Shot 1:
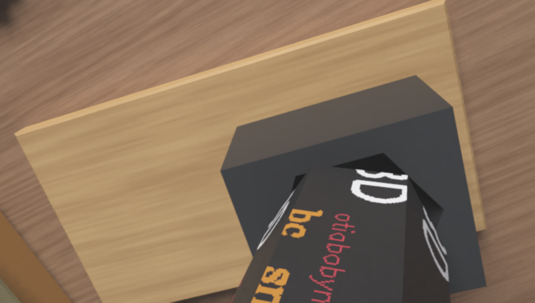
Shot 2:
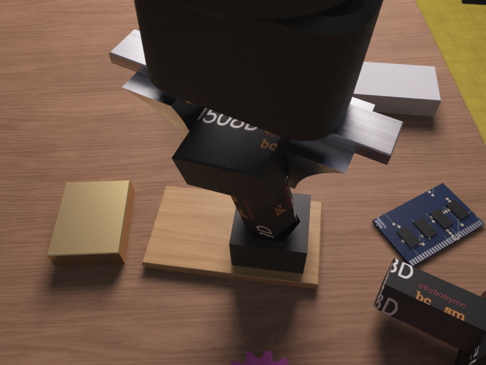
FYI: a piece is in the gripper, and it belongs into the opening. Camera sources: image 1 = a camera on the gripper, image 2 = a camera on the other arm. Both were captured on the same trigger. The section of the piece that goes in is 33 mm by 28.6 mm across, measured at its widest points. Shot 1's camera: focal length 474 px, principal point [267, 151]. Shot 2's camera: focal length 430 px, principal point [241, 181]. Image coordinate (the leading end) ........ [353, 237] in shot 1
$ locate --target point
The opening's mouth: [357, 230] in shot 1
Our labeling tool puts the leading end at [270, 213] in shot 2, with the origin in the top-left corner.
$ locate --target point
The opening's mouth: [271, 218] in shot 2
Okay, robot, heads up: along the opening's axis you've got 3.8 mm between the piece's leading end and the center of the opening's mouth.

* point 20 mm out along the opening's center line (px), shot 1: [373, 295]
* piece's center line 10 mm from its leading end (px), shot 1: [346, 270]
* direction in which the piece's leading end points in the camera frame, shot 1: [0.28, -0.41, 0.87]
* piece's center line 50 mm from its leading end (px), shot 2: [248, 158]
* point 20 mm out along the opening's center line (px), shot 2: [272, 199]
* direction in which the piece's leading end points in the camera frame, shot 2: [0.26, 0.60, 0.76]
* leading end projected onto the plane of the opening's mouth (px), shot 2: [270, 216]
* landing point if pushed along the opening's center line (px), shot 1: [351, 227]

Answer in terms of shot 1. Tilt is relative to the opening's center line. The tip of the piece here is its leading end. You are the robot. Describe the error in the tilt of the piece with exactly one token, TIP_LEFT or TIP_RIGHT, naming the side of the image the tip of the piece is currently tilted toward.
TIP_RIGHT

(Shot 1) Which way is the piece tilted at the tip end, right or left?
Right

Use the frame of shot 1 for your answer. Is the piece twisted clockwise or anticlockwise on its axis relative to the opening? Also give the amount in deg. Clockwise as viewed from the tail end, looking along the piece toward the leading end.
clockwise, 17.6°

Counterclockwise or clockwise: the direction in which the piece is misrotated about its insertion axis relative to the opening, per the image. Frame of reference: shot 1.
clockwise

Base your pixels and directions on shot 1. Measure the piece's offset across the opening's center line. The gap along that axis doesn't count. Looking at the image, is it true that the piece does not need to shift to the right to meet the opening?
No

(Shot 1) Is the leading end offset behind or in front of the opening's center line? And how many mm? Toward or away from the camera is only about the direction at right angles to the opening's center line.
in front, 1.0 mm

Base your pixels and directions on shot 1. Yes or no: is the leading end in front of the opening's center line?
yes
